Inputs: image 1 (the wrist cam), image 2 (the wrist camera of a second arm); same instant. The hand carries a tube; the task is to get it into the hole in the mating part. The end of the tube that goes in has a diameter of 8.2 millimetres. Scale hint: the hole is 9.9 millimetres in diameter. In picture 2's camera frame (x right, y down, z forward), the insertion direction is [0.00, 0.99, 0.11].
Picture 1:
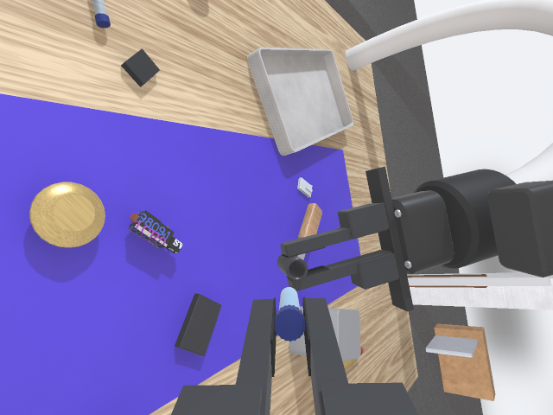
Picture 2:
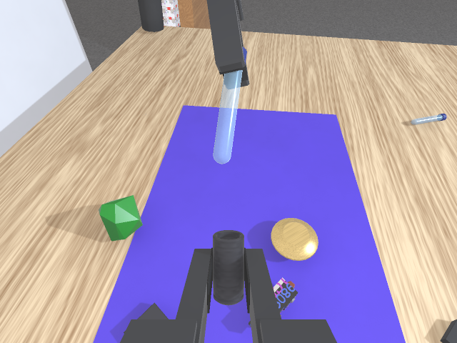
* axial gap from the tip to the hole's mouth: 28.9 mm
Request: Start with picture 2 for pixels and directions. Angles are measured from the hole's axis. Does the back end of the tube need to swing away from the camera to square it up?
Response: No
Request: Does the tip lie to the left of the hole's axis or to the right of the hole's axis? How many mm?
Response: left, 3.2 mm
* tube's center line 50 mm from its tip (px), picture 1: (289, 321)
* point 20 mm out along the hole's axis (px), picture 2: (228, 187)
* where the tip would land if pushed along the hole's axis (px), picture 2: (221, 225)
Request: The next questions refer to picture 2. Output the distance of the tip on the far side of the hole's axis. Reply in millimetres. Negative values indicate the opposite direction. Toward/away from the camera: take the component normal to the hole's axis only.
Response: 12.8
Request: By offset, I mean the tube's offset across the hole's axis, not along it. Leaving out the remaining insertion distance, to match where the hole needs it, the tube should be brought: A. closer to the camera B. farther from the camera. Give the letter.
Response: A
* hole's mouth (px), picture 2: (228, 234)
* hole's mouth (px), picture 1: (297, 269)
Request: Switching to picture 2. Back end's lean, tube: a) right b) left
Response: a
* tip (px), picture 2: (220, 163)
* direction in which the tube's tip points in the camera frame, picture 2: [-0.13, 0.99, -0.09]
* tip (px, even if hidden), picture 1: (289, 294)
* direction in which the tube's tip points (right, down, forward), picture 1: [0.03, 0.09, 1.00]
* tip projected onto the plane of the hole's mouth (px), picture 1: (277, 281)
